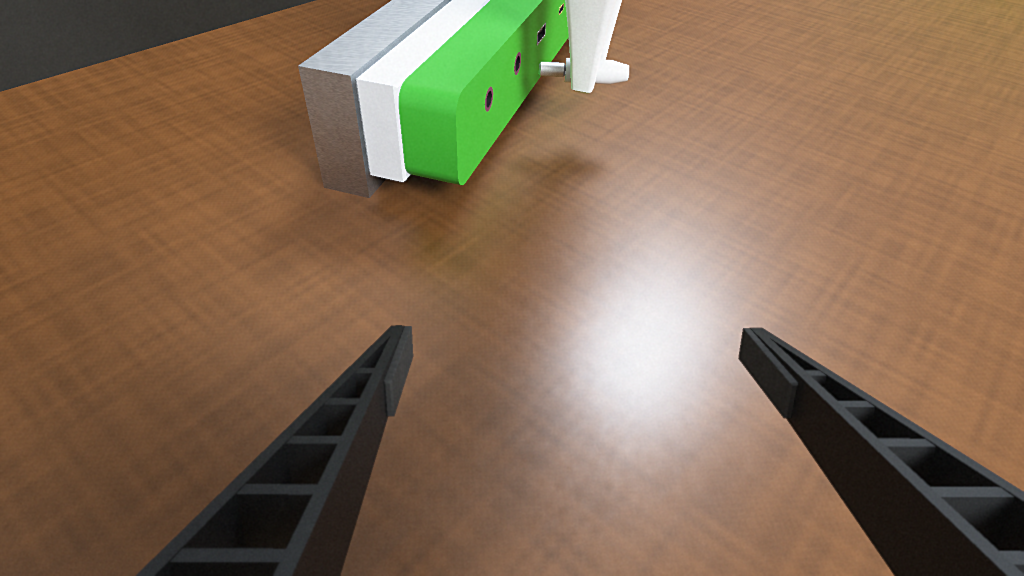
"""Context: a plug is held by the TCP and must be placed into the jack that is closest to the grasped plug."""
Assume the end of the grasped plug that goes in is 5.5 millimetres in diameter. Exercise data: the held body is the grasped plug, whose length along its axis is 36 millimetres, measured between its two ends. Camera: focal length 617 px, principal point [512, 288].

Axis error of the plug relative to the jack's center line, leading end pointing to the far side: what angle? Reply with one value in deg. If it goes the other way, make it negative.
-13
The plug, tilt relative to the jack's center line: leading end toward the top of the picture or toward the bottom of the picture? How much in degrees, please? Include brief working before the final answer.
Leading end at [538, 68]
30 mm back along its center line: [612, 72]
If it were straight, that would be at [610, 81]
The difference has a component of 8.8 px toward the top of the picture
At about 2.63 px/mm, that's 8.8 / 2.63 = 3.3 mm
Its rear end leans asin(3.3 / 30) = 6° that way, so its leading end points toward the bottom of the picture
Final answer: Down, 6°
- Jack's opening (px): [517, 63]
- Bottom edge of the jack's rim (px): [516, 71]
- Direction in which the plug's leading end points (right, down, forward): [-1.00, -0.06, 0.03]
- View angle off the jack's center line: 74°
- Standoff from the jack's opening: 9.2 mm
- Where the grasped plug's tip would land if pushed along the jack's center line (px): [517, 65]
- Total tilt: 15°
